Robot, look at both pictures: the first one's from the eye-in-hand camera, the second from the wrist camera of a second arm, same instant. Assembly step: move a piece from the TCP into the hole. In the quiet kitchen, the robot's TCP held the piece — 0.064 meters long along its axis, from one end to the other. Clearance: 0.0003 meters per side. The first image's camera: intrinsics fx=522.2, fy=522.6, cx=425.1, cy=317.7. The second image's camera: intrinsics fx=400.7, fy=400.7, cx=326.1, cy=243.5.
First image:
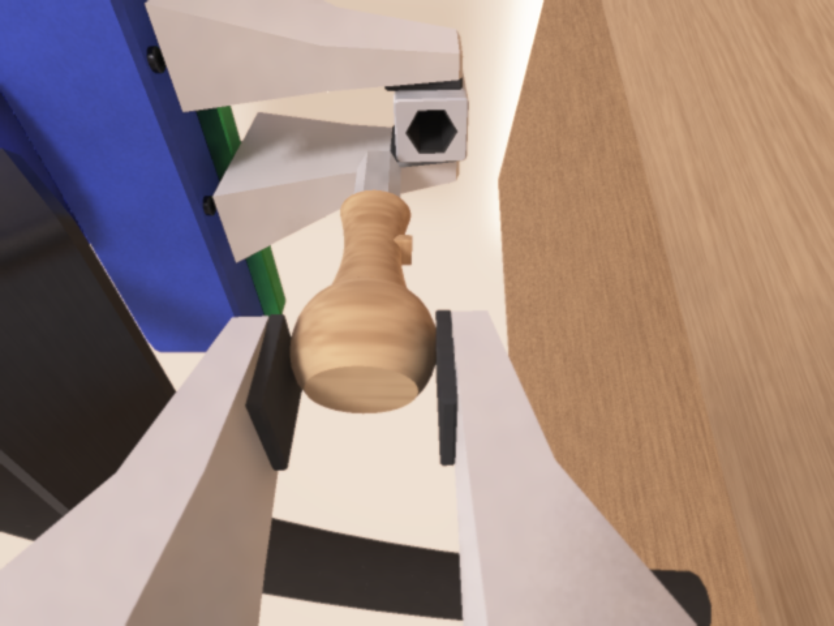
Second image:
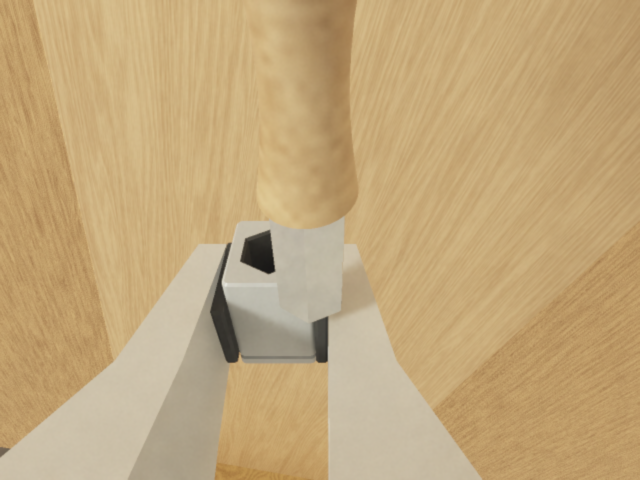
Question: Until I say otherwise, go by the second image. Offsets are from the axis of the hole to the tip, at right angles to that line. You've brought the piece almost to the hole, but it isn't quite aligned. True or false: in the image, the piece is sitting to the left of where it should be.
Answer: False
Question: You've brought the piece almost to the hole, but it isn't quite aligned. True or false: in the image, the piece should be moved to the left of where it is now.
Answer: True
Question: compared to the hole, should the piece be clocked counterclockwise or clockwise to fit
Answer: counterclockwise
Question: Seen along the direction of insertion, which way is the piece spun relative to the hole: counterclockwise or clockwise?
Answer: It's spun clockwise.
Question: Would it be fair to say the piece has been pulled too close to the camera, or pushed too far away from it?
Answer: pulled
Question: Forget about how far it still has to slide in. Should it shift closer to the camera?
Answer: No
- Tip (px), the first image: [379, 167]
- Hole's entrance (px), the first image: [431, 132]
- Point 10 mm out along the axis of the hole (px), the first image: [432, 154]
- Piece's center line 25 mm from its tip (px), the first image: [374, 231]
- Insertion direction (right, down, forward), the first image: [-0.02, -0.71, 0.70]
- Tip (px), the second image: [312, 297]
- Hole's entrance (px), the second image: [272, 249]
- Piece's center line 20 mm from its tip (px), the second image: [307, 182]
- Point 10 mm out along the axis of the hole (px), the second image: [266, 202]
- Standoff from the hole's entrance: 1.8 mm
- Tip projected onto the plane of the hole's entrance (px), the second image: [312, 305]
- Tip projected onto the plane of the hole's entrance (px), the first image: [379, 163]
